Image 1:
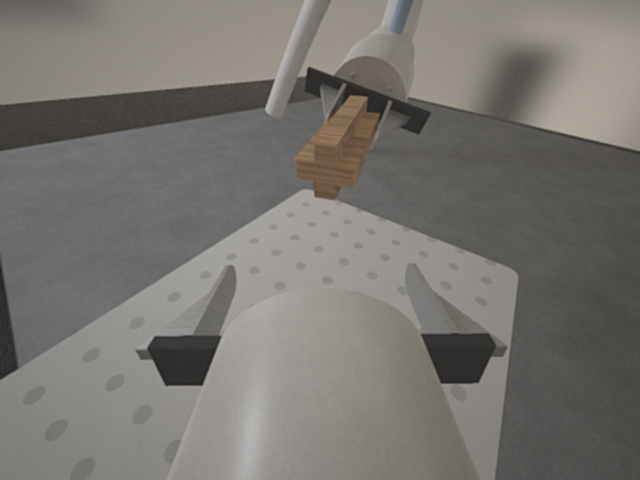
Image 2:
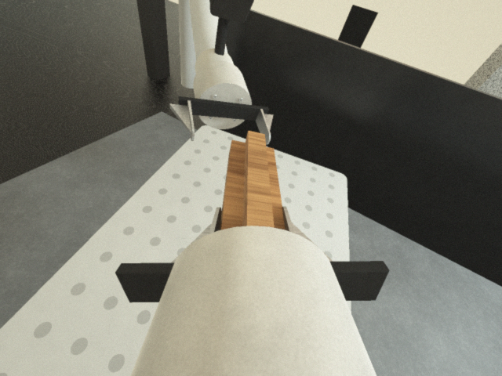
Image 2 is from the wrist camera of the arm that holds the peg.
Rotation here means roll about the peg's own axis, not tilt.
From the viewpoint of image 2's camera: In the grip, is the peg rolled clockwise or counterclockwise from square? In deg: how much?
Clockwise, 14°
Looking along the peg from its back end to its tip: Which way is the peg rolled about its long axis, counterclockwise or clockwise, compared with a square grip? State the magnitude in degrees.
Clockwise, 14°
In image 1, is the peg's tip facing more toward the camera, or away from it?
Toward
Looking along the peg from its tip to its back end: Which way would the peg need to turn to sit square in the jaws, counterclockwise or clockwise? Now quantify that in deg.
Clockwise, 14°
